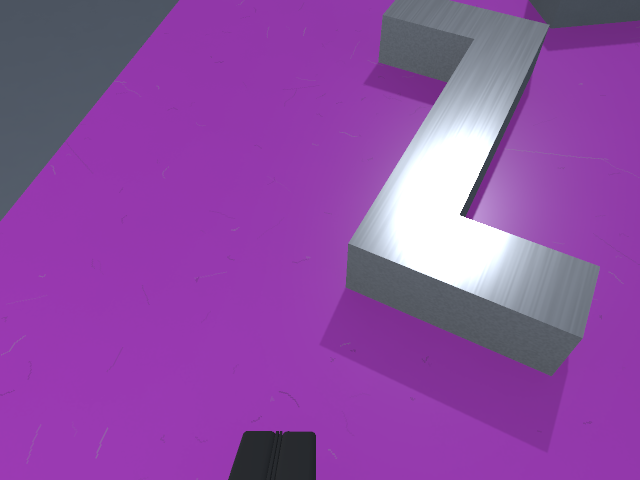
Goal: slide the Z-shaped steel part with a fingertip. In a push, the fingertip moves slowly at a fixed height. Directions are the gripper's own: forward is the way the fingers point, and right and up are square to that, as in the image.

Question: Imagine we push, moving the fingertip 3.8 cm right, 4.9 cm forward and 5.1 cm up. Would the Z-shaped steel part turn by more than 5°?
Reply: No
